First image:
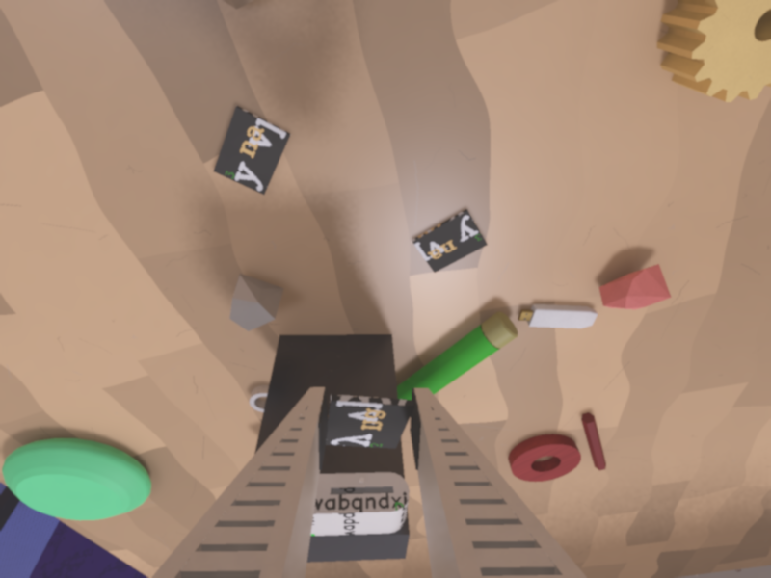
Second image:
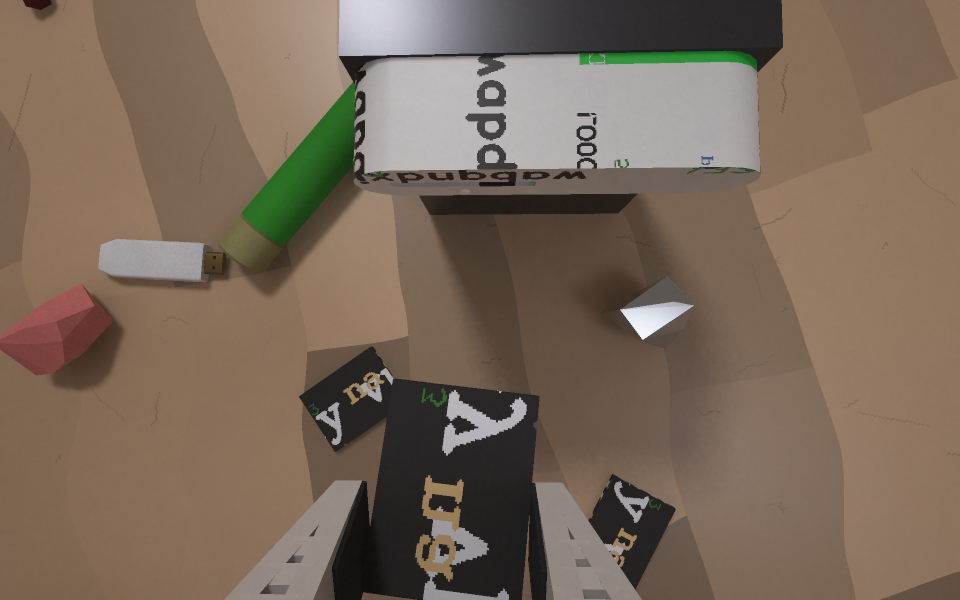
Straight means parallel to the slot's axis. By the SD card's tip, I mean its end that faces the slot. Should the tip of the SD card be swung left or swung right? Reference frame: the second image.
It should be swung left.
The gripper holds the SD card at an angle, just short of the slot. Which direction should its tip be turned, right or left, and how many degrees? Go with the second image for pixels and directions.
Left, 7 degrees
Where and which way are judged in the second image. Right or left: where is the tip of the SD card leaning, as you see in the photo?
right
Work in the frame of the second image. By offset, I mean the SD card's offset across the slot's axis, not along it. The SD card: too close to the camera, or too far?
Too close
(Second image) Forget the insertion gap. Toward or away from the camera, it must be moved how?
Away from the camera
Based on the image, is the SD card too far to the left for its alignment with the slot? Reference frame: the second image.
No
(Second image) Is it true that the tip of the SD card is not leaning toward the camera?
Yes
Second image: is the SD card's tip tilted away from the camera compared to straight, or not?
yes
